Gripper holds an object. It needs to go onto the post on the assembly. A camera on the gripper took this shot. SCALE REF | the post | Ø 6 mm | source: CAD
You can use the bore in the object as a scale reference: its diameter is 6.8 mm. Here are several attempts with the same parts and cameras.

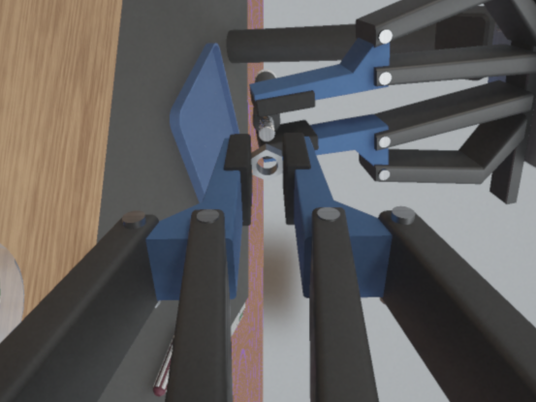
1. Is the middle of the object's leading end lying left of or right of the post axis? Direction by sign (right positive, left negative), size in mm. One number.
0
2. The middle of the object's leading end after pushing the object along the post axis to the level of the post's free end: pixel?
[266, 134]

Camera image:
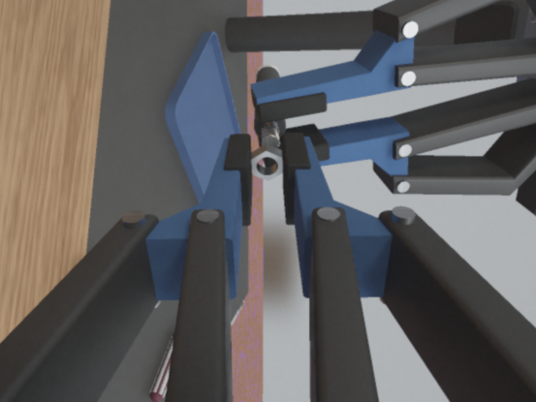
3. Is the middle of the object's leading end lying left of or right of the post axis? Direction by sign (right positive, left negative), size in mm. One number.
-1
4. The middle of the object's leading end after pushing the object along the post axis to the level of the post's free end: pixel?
[267, 157]

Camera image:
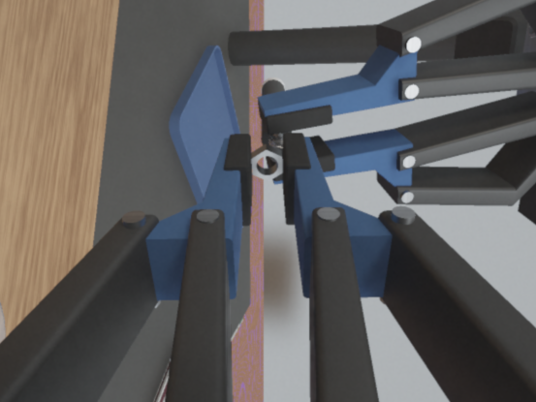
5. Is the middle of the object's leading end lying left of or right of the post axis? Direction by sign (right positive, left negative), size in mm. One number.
-4
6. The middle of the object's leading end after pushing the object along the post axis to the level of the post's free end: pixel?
[266, 156]

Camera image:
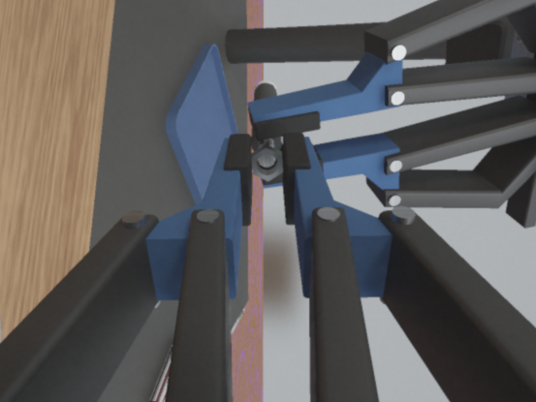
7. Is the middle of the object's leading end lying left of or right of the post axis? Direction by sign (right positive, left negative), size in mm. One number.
0
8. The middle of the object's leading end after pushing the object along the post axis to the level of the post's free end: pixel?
[267, 155]

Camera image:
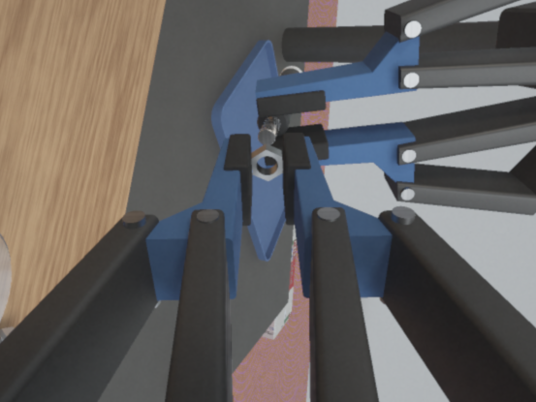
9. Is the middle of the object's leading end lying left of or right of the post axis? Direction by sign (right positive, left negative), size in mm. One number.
3
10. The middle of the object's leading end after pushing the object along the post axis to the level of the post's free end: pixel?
[268, 154]
